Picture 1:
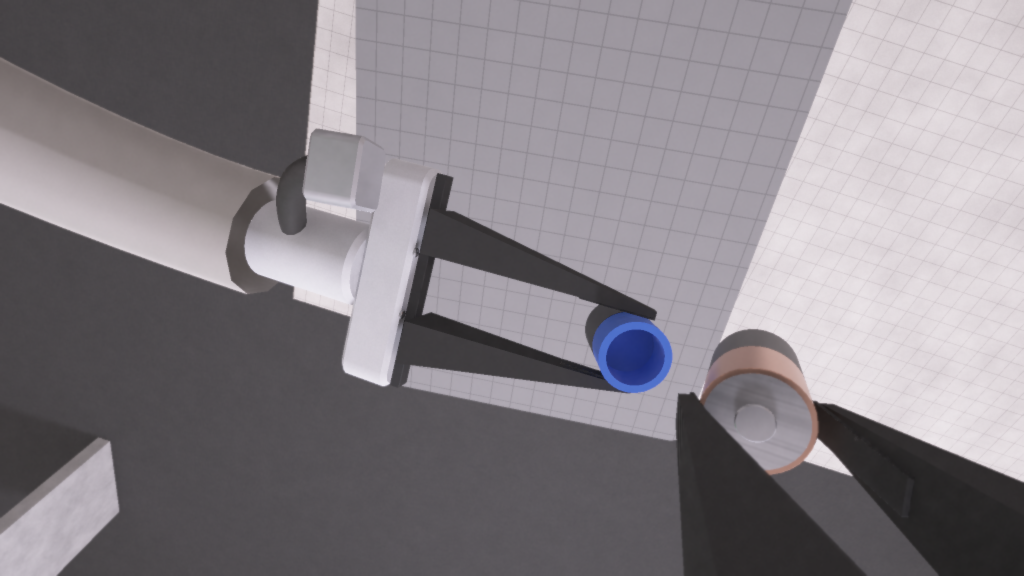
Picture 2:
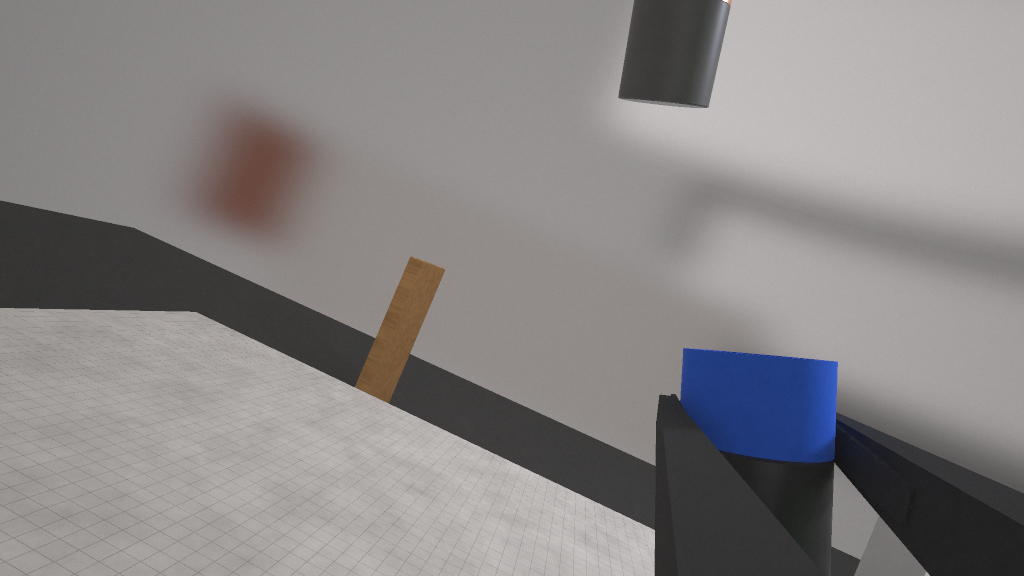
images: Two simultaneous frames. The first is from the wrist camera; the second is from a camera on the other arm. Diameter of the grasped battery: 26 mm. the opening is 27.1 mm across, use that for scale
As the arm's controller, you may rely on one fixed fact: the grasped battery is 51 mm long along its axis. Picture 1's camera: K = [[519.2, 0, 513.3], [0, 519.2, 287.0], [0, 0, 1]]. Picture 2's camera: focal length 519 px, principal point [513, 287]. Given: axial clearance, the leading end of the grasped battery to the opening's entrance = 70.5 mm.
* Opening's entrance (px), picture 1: [635, 357]
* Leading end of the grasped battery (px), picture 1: [754, 368]
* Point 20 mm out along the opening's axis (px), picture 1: [645, 371]
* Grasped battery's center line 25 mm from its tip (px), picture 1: [754, 391]
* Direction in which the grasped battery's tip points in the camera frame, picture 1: [0.41, -0.11, 0.90]
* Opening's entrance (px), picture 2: [756, 354]
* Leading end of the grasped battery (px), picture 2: [662, 103]
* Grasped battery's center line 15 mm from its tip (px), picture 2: [672, 47]
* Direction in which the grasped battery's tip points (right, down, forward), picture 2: [-0.11, 0.94, 0.32]
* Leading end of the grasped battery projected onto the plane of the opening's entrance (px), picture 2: [646, 344]
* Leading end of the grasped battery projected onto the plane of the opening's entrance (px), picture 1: [686, 319]
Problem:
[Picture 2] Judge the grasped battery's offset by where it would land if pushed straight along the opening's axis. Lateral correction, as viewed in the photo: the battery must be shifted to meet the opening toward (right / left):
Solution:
Right
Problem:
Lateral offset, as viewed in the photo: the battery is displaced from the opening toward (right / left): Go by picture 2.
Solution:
Left
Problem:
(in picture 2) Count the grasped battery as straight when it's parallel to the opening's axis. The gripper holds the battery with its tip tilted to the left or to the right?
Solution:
The tip is tilted to the left.
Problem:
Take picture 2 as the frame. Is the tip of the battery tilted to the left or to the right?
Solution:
The tip is tilted to the left.
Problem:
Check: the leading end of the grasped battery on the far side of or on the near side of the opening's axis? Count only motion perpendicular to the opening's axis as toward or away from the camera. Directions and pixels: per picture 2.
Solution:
Far side
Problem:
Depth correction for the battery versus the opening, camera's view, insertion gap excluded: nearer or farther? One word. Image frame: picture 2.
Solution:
nearer
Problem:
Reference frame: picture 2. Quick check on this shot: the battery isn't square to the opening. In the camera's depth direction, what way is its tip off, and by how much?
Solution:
Away from the camera, 21.5°
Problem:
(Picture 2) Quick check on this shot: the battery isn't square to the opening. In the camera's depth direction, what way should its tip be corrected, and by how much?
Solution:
Toward the camera, 21.5°
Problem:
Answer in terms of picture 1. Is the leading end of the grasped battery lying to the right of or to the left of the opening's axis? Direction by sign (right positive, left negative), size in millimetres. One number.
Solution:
22.7
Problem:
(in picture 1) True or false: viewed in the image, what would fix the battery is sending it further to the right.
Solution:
False
